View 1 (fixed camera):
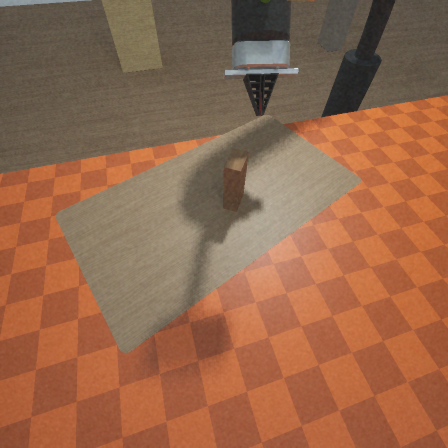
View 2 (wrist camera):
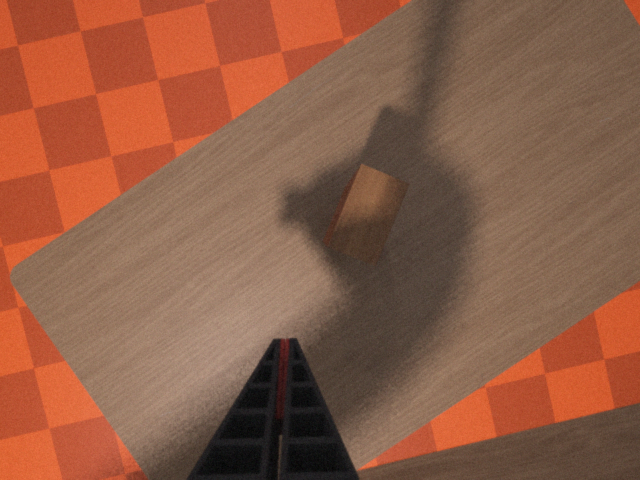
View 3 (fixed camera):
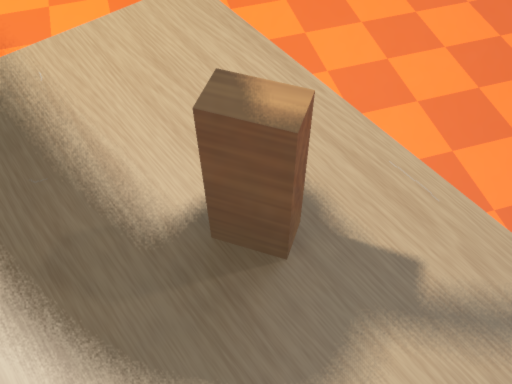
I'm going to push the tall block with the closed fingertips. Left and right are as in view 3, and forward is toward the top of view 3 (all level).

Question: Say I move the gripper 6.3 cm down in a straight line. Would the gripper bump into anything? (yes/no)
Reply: no
